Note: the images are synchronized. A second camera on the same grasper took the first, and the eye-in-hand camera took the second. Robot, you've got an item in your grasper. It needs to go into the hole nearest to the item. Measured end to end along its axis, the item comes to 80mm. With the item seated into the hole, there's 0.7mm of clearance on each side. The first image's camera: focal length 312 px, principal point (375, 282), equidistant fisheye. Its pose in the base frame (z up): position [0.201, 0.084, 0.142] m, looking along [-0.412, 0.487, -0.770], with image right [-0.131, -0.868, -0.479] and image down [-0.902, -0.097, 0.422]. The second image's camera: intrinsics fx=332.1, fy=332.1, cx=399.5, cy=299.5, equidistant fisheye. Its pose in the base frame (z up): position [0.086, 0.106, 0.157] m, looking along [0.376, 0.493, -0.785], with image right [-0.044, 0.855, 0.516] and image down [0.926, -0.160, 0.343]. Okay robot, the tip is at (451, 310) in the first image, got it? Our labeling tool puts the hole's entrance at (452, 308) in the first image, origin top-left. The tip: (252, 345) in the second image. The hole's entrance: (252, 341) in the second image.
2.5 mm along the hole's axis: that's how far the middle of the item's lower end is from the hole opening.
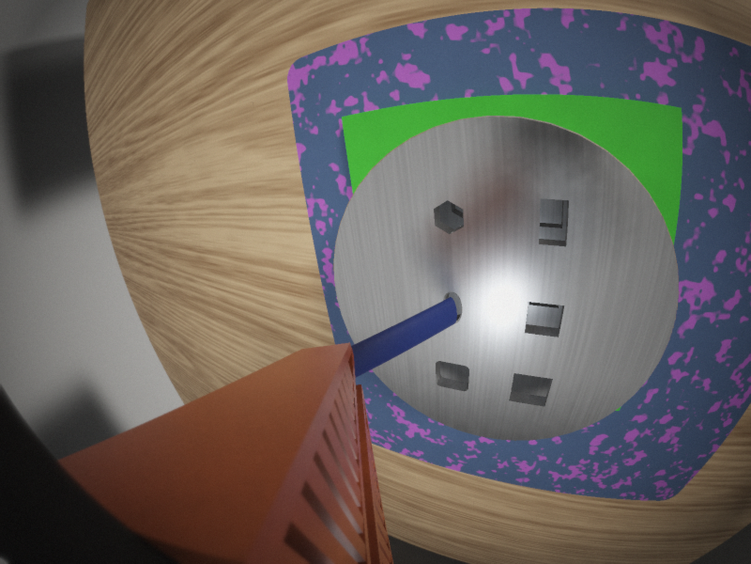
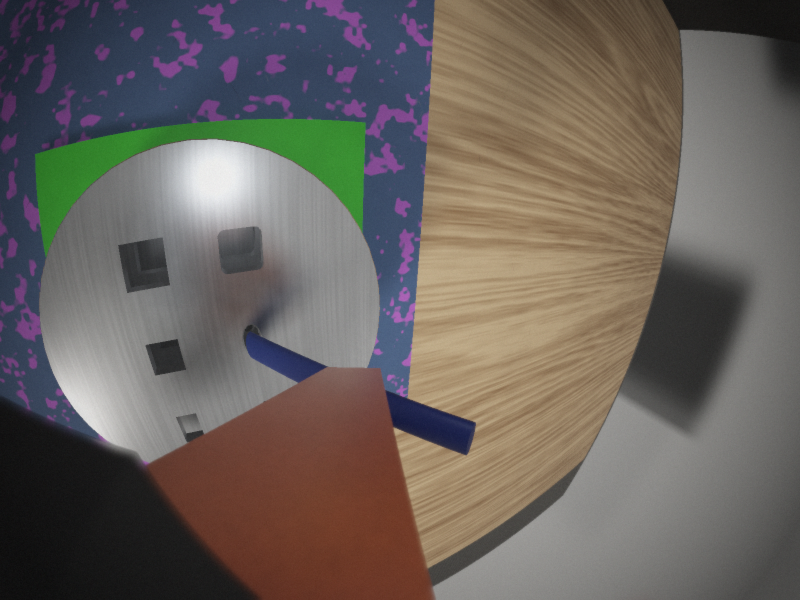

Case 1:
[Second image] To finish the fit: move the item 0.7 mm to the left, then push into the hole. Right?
Not yet. That move goes the wrong way. Swing the item's tail end 29 degrees to the left and 3 degrees toward the viewer, pivoting on its tip. Turn it 2 degrees clockwise, as seen from its tail end. Move the item 0.7 mm to the right. Then push it straight in.
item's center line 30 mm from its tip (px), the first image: (381, 348)
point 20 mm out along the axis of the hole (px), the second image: (262, 369)
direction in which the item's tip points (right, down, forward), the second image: [-0.86, -0.21, 0.46]
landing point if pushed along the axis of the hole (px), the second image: (251, 342)
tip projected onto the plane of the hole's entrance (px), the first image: (453, 307)
